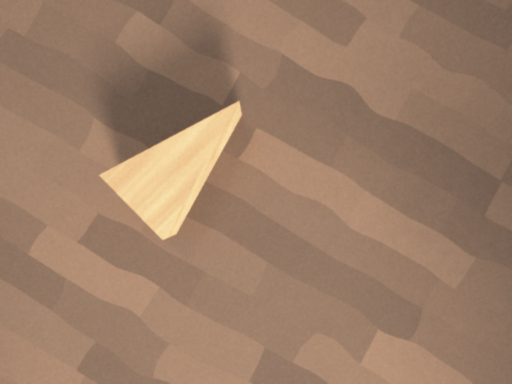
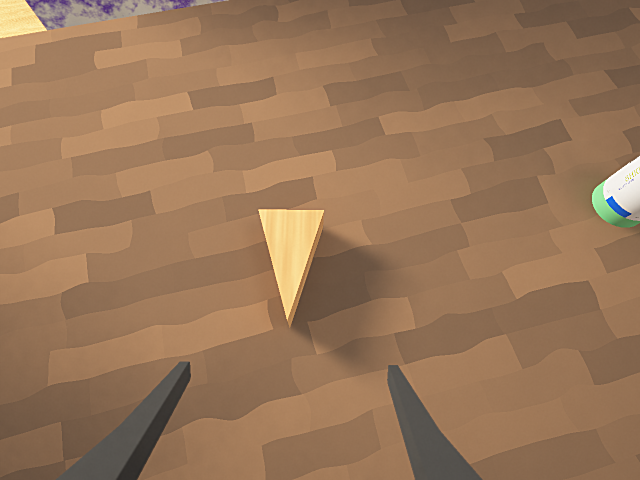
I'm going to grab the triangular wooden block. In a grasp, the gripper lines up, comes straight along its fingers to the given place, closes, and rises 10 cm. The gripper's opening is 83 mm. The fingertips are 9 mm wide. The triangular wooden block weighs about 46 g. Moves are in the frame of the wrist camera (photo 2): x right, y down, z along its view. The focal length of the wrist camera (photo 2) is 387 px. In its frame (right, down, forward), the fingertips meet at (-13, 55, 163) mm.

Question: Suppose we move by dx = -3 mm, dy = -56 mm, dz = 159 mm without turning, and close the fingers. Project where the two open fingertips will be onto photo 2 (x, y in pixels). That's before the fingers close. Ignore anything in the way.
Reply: (250, 237) and (350, 239)

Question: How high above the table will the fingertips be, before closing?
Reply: 11 mm

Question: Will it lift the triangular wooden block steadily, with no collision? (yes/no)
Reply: yes

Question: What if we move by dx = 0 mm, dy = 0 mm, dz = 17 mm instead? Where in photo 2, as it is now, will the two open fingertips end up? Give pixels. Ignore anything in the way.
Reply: (202, 357) and (381, 360)

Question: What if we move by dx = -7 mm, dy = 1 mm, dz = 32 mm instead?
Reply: (197, 349) and (362, 352)

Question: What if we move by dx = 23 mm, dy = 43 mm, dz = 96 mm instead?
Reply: (273, 386) and (397, 388)

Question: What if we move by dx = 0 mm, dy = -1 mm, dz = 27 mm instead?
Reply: (208, 348) and (378, 351)

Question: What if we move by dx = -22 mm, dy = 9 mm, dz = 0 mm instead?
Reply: (138, 390) and (335, 393)

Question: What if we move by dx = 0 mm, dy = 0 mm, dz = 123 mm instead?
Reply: (246, 313) and (358, 315)

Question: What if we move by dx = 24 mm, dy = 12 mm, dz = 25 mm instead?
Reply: (256, 376) and (427, 379)

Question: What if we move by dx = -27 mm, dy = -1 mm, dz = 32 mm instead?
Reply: (157, 346) and (322, 349)
